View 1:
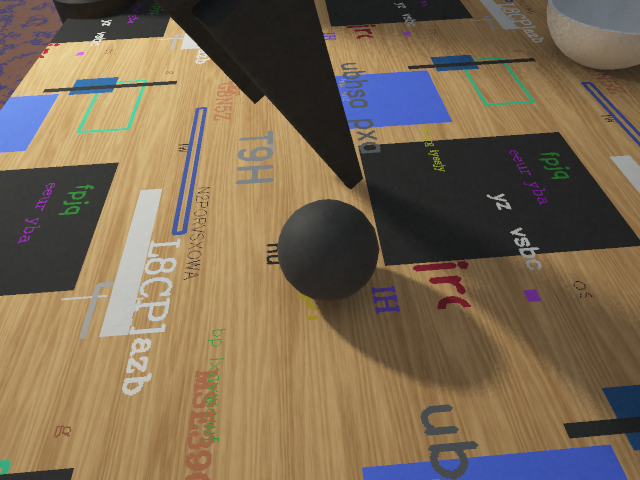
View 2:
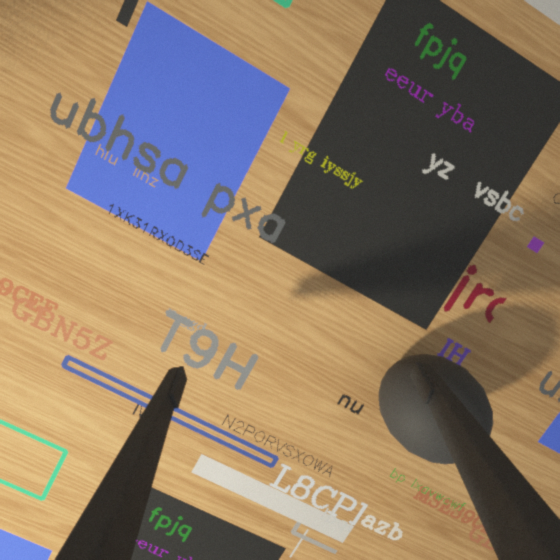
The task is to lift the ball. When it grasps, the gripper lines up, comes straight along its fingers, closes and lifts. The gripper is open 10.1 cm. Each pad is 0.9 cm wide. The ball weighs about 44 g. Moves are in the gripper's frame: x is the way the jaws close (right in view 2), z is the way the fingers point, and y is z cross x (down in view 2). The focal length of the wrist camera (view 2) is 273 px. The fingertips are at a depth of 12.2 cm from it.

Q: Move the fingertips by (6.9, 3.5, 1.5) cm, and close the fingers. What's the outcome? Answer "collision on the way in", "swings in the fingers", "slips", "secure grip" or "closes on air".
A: secure grip

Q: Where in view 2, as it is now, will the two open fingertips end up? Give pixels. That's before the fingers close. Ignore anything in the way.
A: (328, 389) and (505, 386)

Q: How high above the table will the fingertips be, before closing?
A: 1.6 cm

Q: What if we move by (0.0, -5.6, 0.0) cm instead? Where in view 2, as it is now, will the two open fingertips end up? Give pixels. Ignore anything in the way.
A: (153, 260) and (455, 256)

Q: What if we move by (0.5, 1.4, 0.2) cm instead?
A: (203, 387) and (412, 383)
